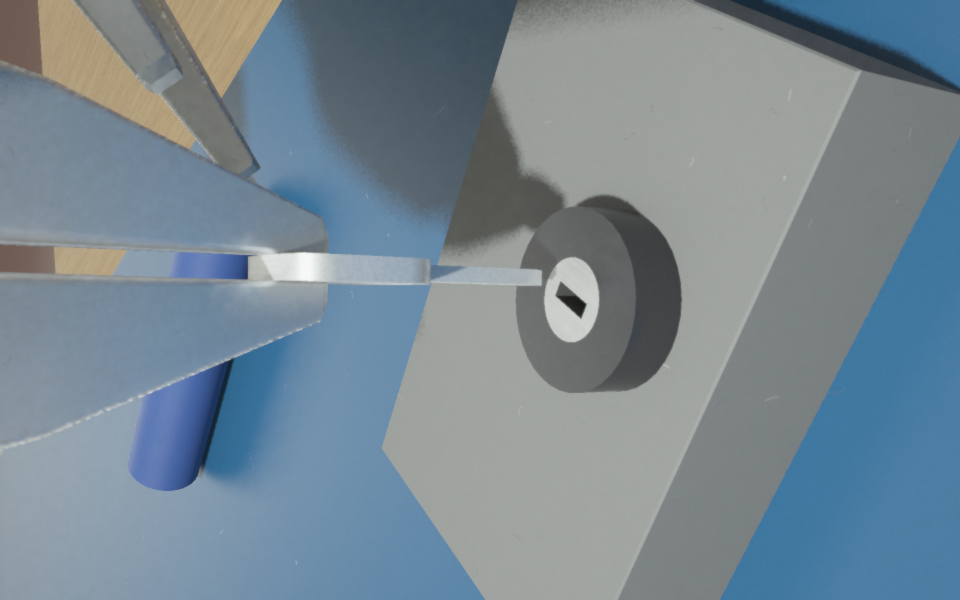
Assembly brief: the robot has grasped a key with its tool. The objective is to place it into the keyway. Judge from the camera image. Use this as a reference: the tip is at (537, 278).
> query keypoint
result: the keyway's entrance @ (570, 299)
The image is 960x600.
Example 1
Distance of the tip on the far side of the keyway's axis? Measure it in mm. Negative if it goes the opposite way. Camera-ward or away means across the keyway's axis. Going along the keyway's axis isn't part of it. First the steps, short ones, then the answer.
Tip at (537, 278), keyway at (570, 299)
Gap along the axis ≈ 3.5 mm
Pushed straight in, it lands at (555, 278)
Its miss has a component of 16.6 px away from the camera
Scale that way ≈ 4.08 px/mm
Offset = 16.6 / 4.08 = 4.1 mm
Answer: 4.1
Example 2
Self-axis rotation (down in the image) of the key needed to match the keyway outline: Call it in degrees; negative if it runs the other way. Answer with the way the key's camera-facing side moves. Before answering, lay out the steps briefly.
Across its tip, its midline runs from (537, 285) to (537, 270)
Matched to the keyway, that would run from (535, 284) to (539, 271)
So it's rolled about 29° up in the image
Answer: 29
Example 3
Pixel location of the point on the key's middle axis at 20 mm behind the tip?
(426, 273)
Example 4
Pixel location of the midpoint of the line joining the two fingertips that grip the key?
(320, 269)
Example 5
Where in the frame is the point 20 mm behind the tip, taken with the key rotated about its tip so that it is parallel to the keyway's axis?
(426, 273)
